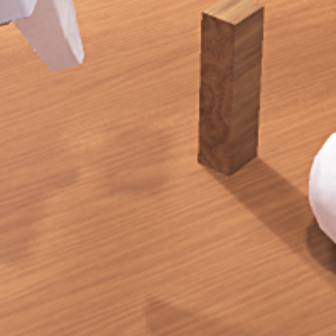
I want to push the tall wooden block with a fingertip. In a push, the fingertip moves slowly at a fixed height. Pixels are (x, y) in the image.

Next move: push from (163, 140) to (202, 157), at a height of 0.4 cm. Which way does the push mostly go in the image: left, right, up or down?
right

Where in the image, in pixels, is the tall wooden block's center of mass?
(230, 86)

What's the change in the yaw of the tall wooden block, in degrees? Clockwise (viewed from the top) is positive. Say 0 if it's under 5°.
-28
